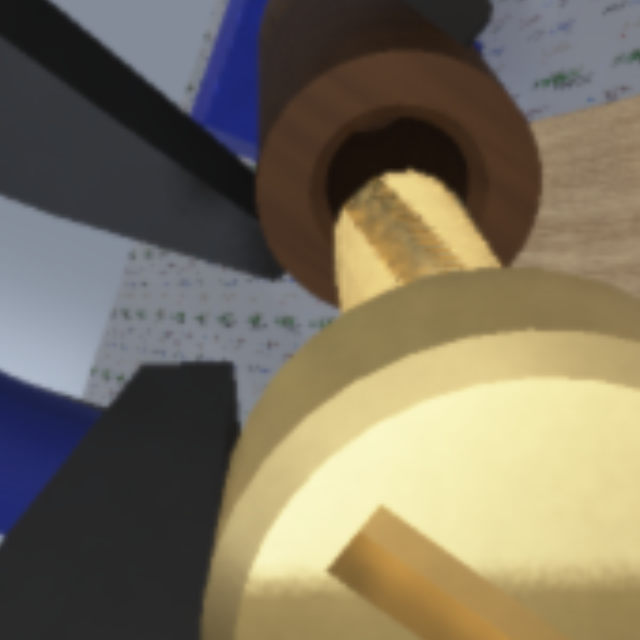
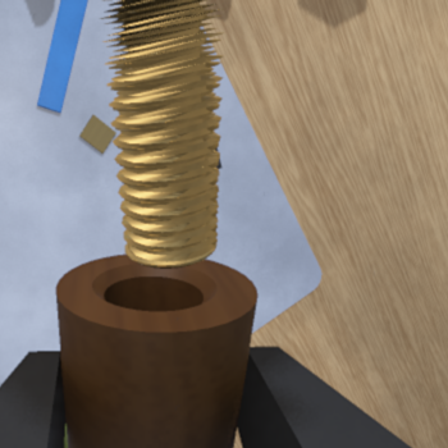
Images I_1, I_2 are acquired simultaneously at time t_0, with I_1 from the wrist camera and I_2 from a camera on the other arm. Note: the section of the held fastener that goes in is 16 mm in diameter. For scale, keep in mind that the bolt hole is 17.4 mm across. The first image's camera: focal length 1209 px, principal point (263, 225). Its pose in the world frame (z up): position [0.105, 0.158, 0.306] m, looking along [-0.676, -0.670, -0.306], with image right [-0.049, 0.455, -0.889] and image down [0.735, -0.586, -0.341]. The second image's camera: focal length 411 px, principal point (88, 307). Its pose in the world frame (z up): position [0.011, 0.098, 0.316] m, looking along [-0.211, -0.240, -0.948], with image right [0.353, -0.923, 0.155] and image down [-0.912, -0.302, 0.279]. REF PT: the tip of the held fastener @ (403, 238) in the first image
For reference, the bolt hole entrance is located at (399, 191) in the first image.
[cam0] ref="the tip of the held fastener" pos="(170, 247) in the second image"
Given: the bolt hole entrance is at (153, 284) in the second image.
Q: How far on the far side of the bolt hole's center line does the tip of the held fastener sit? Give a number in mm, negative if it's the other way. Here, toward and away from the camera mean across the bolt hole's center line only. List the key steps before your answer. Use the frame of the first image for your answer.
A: The first image: tip at (403, 238), bolt hole at (399, 191)
The second image: tip at (170, 247), bolt hole at (153, 284)
Let g be the gap along the axis, d the offset away from the first image's camera, and s the offset to the right in the first image
s ≈ -1.1 mm
In the first image it looks 5.4 mm out along the axis: 0.36 g + 0.93 d + 0.01 s = 5.4
In the second image it looks 6.3 mm out along the axis: 0.92 g + 0.34 d + 0.18 s = 6.3
Solving: g = 5.7 mm, d = 3.6 mm
Final answer: 3.6

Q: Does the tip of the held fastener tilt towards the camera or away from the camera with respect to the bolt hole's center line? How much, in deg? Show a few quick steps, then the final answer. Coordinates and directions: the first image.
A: Tip at (403, 238)
50 mm back along its center line: (448, 381)
If it were straight, that would be at (473, 480)
The difference has a component of 97.3 px towards the camera
At about 11.3 px/mm, that's 97.3 / 11.3 = 8.6 mm
Its rear end leans asin(8.6 / 50) = 10° that way, so its tip points away from the camera
Final answer: Away, 10°
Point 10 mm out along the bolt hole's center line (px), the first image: (408, 221)
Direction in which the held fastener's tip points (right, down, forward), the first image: [0.04, -0.21, 0.98]
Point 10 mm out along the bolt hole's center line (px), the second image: (155, 227)
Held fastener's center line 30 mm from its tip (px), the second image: (162, 44)
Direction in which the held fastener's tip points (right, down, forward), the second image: [0.15, 0.82, 0.55]
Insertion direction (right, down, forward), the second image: [0.04, 0.90, 0.44]
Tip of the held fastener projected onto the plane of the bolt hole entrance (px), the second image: (168, 278)
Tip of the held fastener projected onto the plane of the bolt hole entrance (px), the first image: (397, 220)

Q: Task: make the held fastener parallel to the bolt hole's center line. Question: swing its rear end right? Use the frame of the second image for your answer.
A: Yes

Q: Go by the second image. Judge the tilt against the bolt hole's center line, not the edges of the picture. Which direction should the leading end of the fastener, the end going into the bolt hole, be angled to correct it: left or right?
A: left
